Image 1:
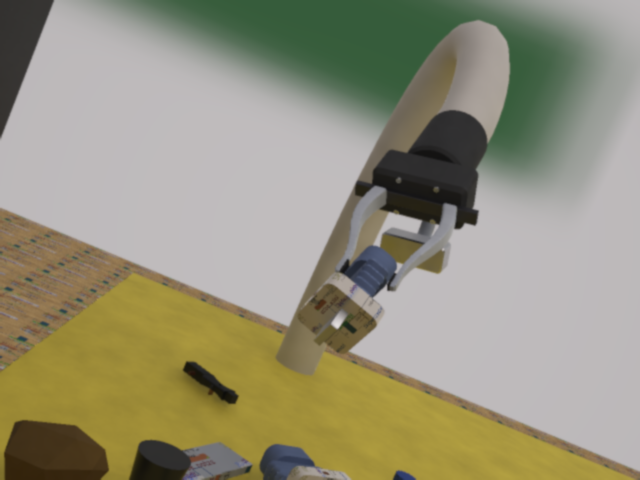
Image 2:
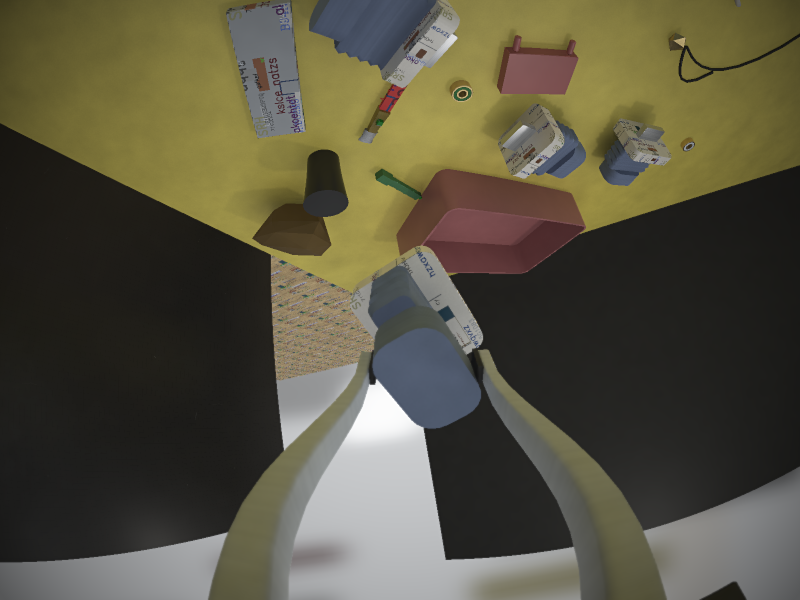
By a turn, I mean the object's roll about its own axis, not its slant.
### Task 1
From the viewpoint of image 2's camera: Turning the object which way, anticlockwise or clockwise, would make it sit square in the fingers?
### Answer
Clockwise
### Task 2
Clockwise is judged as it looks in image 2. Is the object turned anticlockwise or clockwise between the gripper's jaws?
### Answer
Anticlockwise
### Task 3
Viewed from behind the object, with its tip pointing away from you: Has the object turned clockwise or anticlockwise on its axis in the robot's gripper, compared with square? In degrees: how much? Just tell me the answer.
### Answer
31° anticlockwise
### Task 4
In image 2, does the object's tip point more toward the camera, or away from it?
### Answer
Away
